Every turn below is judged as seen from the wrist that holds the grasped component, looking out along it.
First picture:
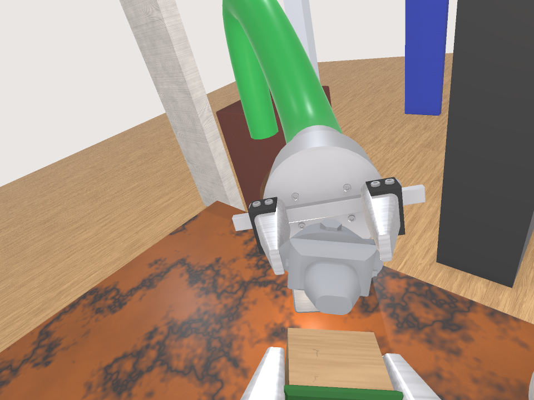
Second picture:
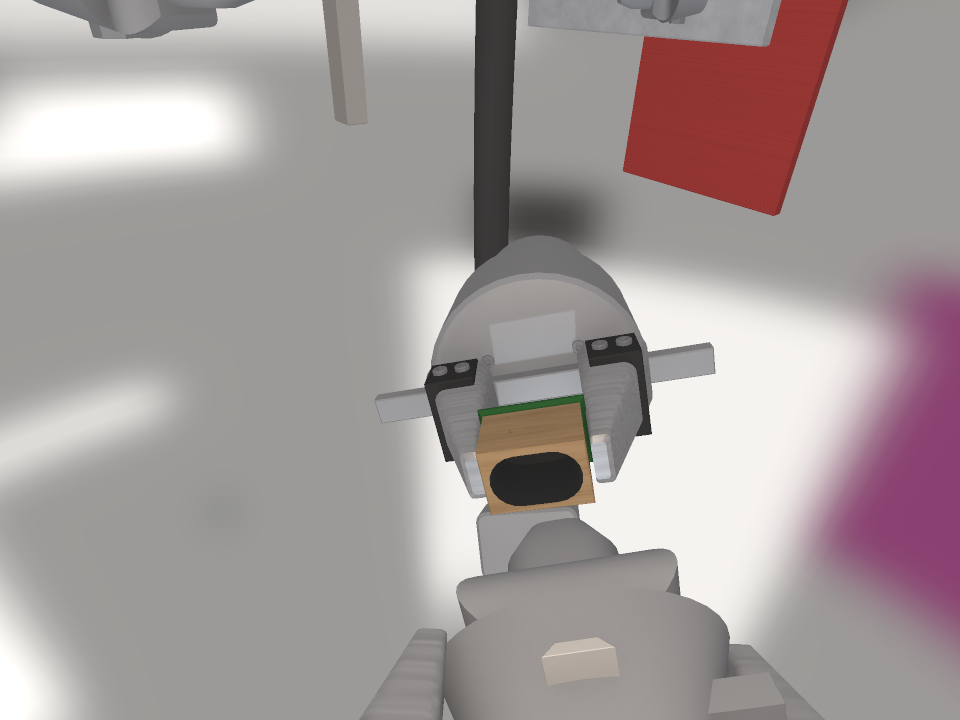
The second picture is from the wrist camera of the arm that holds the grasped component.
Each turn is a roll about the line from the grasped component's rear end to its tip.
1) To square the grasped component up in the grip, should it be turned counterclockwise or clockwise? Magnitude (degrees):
14° clockwise
